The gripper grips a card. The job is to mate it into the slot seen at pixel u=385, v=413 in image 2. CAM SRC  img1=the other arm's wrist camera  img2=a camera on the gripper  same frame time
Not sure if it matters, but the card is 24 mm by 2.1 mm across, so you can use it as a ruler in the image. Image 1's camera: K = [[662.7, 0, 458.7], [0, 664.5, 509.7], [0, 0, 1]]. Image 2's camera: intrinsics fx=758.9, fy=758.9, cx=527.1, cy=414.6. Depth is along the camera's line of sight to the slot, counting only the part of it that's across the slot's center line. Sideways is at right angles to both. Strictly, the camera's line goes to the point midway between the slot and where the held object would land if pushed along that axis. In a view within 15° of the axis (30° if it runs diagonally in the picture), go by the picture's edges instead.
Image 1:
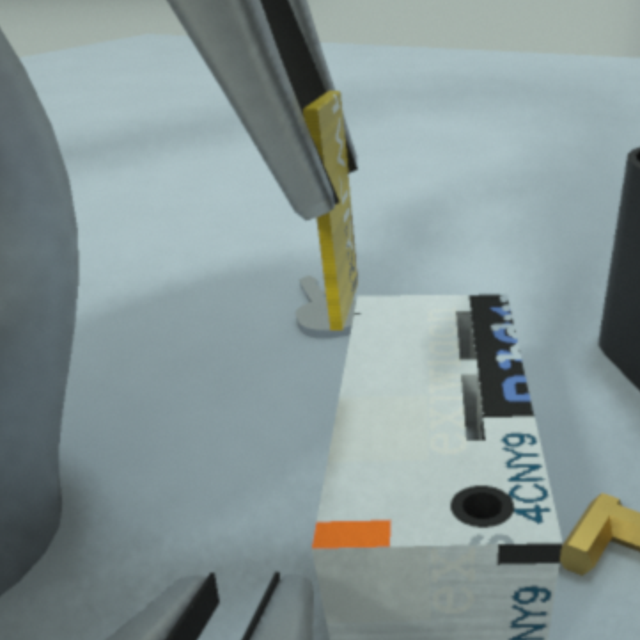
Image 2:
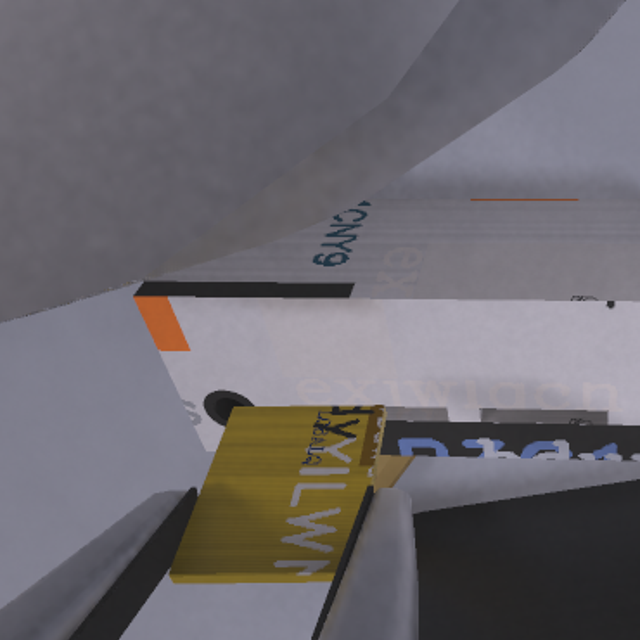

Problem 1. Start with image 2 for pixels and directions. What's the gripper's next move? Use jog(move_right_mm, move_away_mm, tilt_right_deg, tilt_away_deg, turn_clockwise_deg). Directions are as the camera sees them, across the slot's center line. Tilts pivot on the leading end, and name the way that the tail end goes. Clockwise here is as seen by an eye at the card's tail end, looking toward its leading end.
jog(12.6, 20.4, -4, 2, -2)
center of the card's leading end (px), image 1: [345, 305]
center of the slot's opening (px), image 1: [472, 405]
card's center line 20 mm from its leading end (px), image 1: [332, 185]
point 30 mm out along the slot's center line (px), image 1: [475, 263]
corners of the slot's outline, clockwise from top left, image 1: [460, 374], [477, 373], [485, 440], [466, 440]
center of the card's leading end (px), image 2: [310, 409]
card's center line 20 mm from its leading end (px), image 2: [283, 507]
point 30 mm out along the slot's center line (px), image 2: [352, 531]
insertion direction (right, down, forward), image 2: [0.06, -0.69, 0.72]
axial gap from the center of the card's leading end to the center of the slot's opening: 24 mm
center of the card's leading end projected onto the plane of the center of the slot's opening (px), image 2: [345, 319]
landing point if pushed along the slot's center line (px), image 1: [358, 416]
